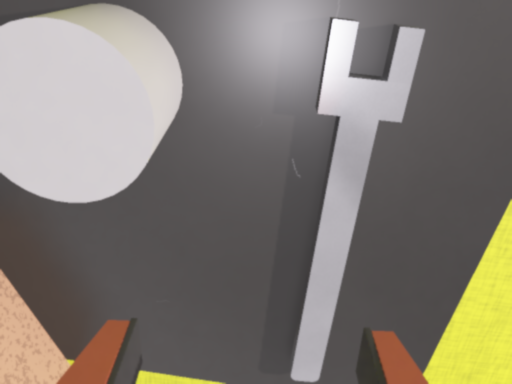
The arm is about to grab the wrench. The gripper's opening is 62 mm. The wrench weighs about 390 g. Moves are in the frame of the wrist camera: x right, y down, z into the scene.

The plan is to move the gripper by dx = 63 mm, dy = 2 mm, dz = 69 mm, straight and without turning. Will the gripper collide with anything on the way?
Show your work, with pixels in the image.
Path of the gripper's tip: (249, 344) to (397, 296)
Height above the table: 124 mm to 62 mm
Nothing is in the way.
Answer: No.
